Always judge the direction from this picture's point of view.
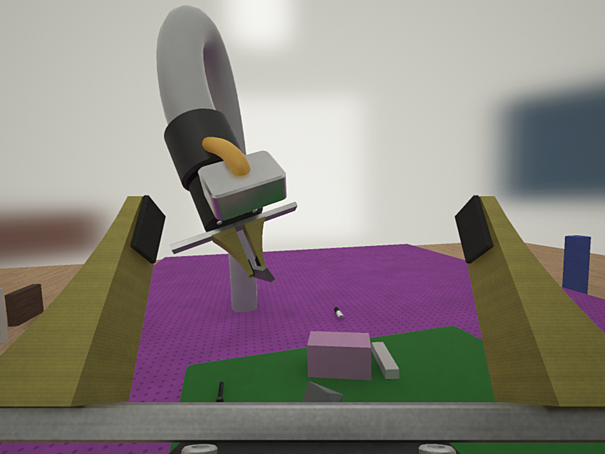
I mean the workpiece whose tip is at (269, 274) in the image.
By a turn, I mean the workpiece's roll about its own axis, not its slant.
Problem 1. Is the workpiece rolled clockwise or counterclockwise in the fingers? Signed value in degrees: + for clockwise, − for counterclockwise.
-16
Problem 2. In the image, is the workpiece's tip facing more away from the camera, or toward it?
Toward
